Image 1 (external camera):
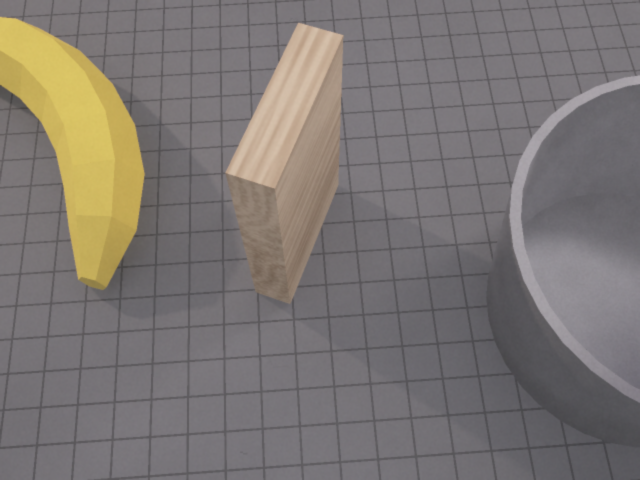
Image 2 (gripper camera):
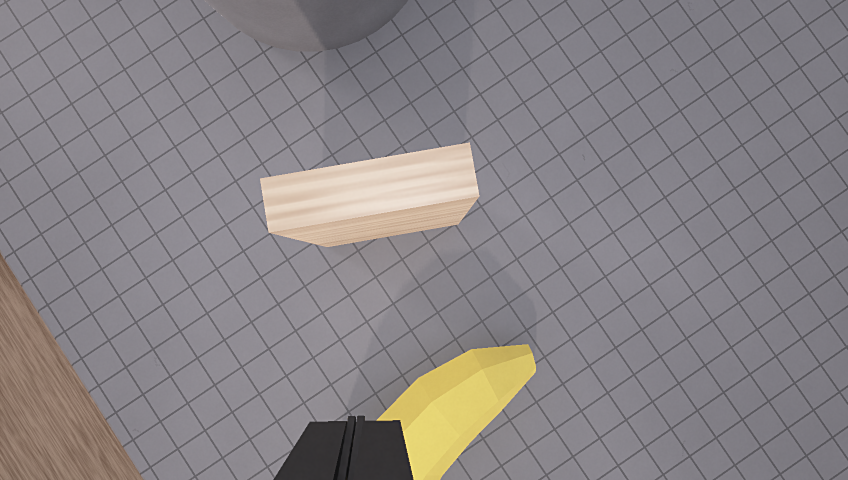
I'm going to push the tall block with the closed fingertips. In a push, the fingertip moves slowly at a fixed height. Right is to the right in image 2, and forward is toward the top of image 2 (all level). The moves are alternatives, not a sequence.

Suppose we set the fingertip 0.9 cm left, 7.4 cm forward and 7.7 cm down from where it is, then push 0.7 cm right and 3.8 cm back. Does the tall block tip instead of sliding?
Yes.

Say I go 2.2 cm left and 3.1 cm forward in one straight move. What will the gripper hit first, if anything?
Nothing
